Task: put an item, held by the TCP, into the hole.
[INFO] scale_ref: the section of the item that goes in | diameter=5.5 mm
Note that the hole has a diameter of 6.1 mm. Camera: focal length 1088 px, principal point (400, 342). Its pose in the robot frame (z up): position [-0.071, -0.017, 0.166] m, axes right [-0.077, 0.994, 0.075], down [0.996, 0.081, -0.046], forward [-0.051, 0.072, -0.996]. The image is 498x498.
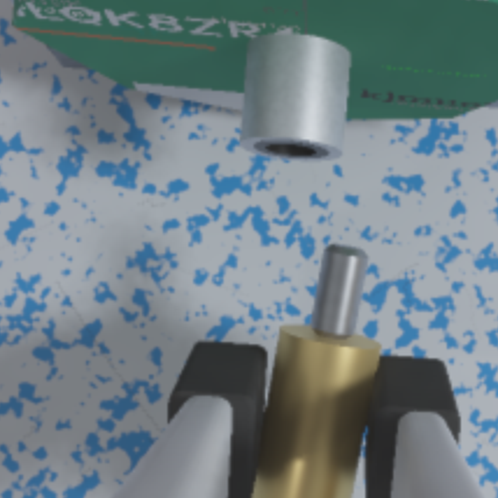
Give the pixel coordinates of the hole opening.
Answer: (291, 149)

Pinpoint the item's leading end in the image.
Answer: (347, 246)

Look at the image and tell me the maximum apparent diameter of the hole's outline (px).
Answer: 51 px

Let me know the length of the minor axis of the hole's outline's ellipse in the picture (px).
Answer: 11 px

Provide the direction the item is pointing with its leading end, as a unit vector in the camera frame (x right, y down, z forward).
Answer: [0.19, -0.97, -0.15]

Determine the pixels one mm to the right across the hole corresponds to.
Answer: 8.4

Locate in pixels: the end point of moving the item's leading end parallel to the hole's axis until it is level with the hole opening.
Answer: (354, 155)

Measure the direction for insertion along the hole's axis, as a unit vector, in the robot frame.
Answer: [-1.00, 0.00, 0.00]

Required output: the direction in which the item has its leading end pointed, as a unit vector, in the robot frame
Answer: [-0.97, 0.10, 0.21]

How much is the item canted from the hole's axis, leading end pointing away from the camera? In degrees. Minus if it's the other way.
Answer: -12

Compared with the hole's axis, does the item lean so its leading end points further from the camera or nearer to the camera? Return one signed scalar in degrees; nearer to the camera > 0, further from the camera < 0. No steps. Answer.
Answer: 12

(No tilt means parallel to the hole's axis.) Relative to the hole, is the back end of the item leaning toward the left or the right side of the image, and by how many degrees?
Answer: Toward the left side, 6 degrees

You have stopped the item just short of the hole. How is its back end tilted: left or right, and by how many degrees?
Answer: Left, 6°

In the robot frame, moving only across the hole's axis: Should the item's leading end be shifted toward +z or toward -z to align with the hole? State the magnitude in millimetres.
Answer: 0.0 mm

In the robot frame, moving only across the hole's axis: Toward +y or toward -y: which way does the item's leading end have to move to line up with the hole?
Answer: -y

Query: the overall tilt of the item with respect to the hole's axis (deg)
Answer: 13 deg
